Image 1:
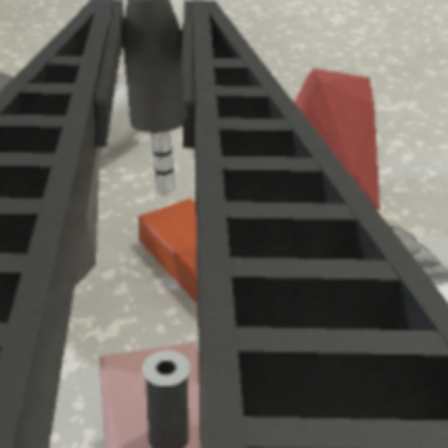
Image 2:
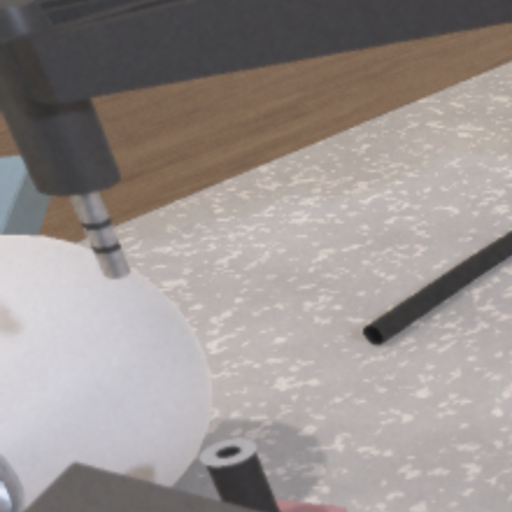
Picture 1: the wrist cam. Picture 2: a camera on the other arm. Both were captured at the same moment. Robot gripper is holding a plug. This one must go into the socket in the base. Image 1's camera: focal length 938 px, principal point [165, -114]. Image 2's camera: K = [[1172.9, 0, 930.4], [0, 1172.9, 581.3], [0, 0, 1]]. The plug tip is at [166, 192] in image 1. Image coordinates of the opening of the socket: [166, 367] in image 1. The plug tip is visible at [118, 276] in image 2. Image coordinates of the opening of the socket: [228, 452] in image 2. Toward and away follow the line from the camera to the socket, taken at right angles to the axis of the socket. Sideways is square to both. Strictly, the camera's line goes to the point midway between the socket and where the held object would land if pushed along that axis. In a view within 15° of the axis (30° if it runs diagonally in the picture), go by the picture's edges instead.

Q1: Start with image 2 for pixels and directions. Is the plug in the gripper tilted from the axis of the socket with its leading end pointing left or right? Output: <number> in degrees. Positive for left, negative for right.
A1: 1

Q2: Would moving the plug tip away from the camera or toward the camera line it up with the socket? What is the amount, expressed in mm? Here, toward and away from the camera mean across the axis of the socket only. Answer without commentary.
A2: away, 2 mm

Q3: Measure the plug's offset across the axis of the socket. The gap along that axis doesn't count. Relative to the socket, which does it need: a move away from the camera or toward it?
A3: away

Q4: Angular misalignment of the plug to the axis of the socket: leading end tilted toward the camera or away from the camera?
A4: away

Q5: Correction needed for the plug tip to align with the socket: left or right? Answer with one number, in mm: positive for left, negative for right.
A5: -4

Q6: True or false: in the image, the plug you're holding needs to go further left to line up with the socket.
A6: False
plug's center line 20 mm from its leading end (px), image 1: [156, 87]
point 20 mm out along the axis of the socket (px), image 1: [162, 270]
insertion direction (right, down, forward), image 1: [0.03, 0.97, 0.23]
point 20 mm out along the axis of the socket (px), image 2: [181, 341]
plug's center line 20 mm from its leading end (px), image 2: [60, 137]
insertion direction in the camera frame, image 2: [-0.01, 0.79, 0.61]
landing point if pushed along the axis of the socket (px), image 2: [201, 464]
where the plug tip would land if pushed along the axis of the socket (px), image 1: [172, 349]
